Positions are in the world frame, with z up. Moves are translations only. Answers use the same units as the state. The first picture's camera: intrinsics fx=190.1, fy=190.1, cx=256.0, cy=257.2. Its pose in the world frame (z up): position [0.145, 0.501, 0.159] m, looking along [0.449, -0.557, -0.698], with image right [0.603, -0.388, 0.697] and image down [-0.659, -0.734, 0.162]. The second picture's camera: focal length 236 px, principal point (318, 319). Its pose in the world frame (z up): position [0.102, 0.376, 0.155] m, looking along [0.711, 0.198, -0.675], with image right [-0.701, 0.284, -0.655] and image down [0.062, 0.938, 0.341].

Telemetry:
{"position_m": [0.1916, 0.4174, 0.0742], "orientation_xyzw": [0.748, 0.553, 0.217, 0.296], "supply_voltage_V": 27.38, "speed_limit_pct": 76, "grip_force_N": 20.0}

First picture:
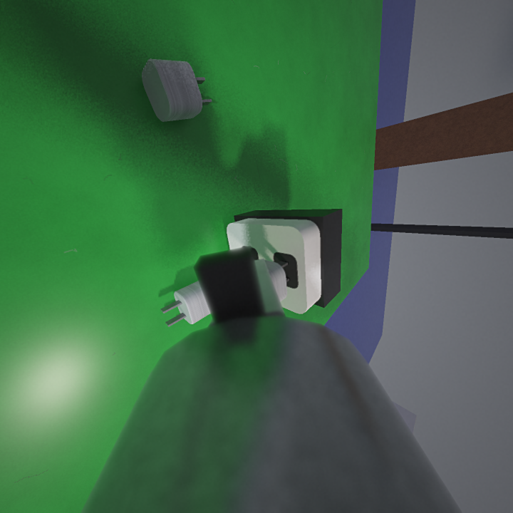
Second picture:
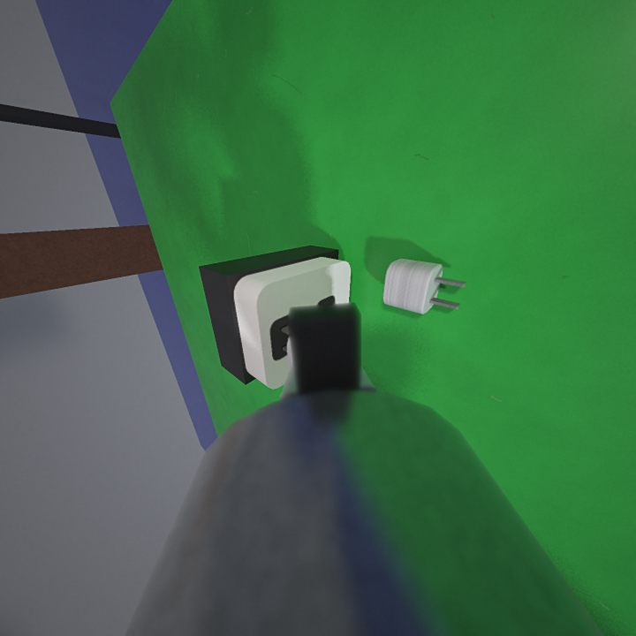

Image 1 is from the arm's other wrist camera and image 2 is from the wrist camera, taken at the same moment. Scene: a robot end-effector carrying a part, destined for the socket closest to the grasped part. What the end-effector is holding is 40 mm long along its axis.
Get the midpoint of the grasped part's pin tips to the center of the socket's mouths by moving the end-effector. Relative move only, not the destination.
[0.0001, -0.0001, -0.0002]
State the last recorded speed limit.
76%
